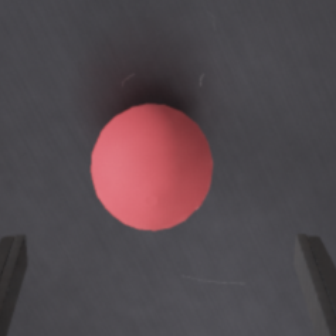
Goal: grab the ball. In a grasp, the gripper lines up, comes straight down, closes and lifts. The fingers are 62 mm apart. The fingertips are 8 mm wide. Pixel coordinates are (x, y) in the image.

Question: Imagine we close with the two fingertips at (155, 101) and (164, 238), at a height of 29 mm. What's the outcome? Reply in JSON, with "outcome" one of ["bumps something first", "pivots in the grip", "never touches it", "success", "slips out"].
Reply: {"outcome": "success"}
